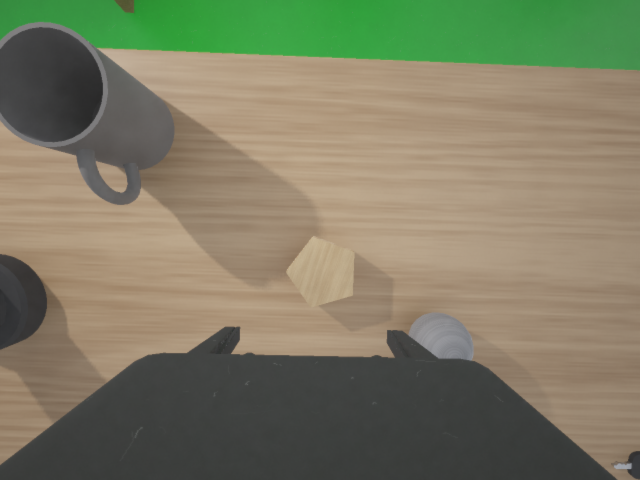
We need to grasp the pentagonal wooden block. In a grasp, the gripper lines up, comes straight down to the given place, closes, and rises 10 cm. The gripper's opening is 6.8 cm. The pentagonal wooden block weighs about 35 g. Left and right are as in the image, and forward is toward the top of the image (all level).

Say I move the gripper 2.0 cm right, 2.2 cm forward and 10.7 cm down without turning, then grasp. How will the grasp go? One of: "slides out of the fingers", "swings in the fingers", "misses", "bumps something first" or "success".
misses

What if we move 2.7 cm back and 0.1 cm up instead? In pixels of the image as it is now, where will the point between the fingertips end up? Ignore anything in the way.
(313, 390)

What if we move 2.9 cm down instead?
(314, 313)
